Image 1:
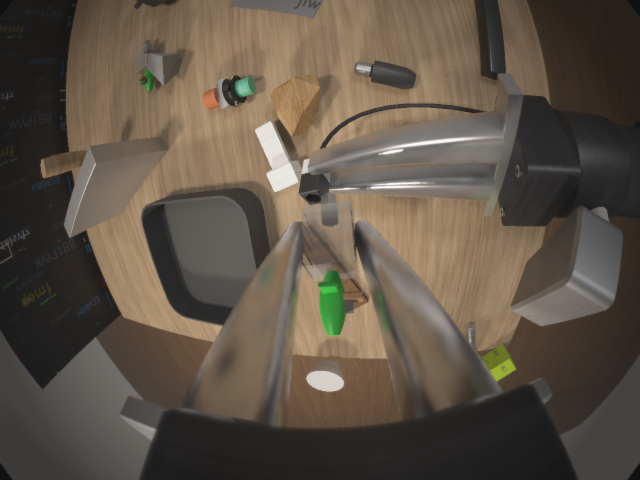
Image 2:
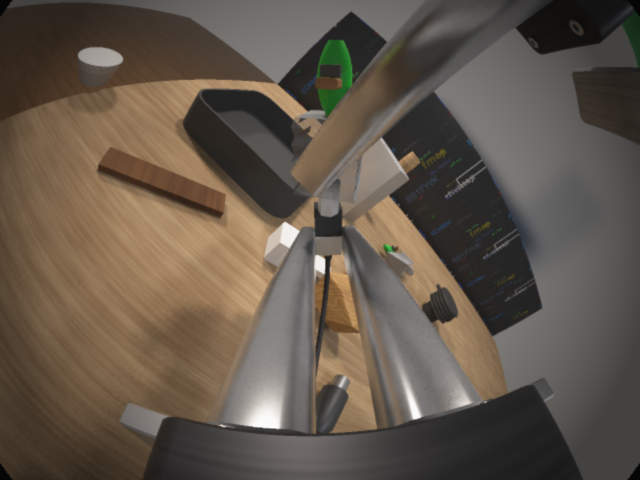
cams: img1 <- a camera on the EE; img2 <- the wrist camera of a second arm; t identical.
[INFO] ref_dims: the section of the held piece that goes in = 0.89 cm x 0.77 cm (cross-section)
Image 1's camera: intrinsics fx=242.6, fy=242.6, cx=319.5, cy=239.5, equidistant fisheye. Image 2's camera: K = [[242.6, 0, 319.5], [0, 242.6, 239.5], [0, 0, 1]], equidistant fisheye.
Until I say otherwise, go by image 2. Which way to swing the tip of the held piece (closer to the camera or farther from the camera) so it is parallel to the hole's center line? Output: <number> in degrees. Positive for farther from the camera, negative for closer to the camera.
-8
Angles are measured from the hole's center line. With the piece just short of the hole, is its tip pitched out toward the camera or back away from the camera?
Back away from the camera
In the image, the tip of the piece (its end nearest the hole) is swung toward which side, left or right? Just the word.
left
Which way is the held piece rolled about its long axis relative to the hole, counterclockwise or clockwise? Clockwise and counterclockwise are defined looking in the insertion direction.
Clockwise
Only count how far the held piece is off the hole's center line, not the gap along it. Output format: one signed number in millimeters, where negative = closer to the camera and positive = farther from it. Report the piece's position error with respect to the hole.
-9.2
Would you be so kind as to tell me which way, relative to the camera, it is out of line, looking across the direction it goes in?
Toward the camera
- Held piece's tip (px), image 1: (329, 197)
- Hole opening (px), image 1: (313, 198)
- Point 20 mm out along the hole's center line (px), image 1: (309, 232)
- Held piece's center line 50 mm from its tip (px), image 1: (332, 291)
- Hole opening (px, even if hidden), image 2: (327, 205)
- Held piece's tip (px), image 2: (327, 212)
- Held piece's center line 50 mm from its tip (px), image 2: (333, 92)
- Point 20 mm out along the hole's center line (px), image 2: (327, 163)
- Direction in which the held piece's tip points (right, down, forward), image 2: [-0.03, 0.79, 0.61]
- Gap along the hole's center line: 0.8 mm
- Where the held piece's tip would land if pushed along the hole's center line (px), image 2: (327, 213)
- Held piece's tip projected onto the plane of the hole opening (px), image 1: (329, 196)
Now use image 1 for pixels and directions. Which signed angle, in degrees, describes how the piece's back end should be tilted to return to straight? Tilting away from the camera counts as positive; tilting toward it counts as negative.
+6°
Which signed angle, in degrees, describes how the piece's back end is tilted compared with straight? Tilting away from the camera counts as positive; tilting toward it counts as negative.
-6°
